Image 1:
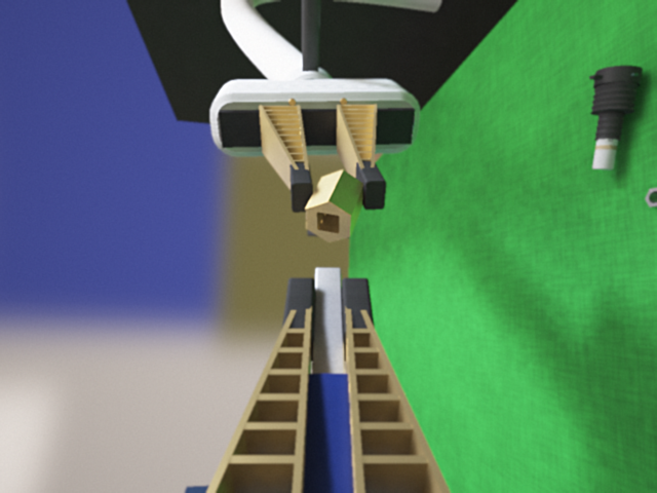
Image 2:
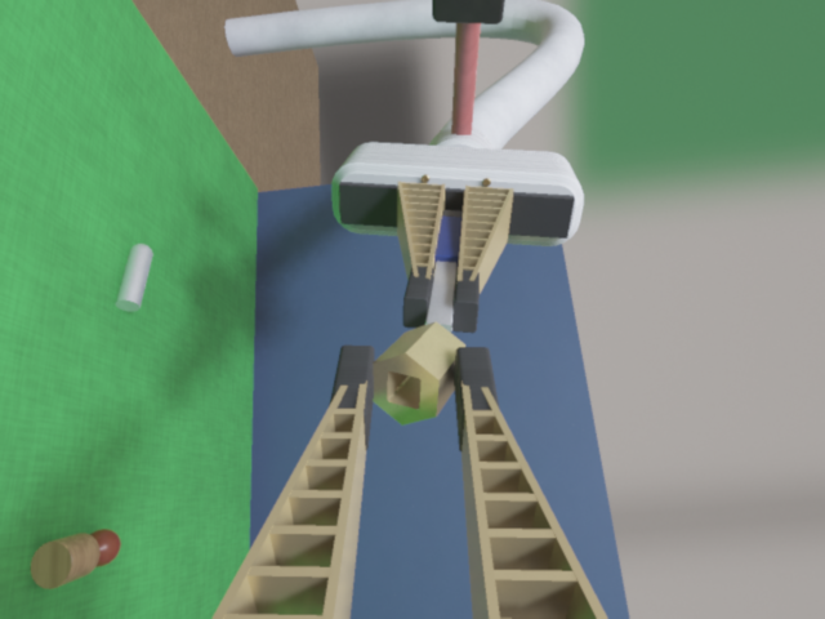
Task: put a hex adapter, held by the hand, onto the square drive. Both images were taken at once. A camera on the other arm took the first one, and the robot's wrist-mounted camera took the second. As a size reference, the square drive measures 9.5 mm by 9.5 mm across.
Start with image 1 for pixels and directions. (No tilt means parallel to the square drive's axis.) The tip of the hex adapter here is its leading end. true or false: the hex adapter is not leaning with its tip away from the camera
false
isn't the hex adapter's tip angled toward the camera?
no
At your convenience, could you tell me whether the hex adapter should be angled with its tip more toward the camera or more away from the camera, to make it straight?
Toward
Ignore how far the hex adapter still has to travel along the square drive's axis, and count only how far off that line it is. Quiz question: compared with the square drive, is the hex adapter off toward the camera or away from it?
Toward it
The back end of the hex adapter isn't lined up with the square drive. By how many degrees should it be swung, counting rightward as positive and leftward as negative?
-16.1°
